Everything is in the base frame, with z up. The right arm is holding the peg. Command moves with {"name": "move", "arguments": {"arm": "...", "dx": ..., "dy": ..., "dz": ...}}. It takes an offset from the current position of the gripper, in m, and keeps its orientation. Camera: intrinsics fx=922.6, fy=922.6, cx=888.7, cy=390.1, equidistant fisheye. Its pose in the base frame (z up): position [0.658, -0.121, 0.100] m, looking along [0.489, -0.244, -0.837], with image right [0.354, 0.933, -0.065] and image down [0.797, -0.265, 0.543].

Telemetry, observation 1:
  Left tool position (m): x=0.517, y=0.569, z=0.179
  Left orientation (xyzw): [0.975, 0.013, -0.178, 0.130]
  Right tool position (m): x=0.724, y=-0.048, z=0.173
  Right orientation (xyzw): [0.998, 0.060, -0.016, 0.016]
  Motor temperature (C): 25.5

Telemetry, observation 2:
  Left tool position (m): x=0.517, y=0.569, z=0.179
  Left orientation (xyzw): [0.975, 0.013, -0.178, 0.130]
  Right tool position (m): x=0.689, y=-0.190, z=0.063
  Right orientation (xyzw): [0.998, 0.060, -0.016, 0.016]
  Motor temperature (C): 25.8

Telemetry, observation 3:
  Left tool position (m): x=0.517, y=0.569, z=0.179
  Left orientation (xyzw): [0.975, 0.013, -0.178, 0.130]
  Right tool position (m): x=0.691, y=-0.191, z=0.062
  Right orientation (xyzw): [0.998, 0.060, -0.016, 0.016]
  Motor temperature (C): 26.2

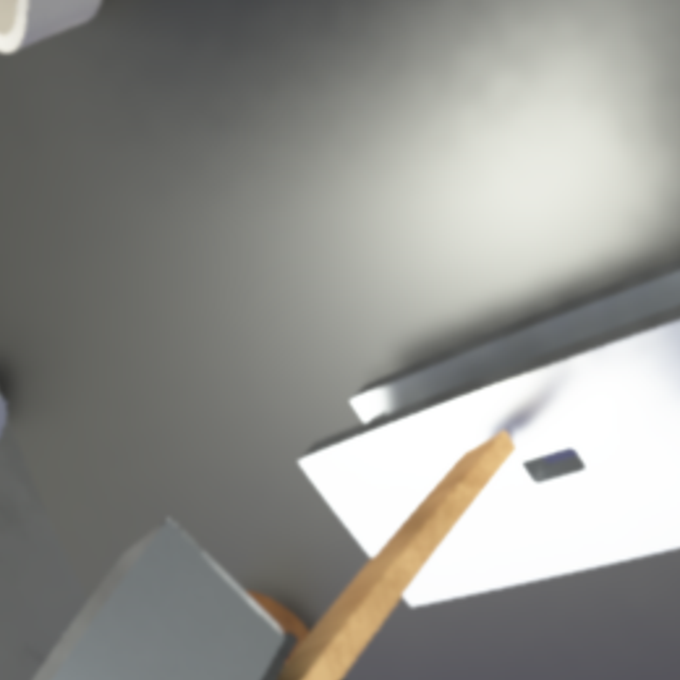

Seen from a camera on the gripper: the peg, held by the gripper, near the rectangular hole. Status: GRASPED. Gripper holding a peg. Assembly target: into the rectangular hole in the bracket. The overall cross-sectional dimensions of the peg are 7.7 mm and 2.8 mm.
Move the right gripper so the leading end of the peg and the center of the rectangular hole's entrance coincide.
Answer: {"name": "move", "arguments": {"arm": "right", "dx": 0.006, "dy": 0.005, "dz": -0.003}}
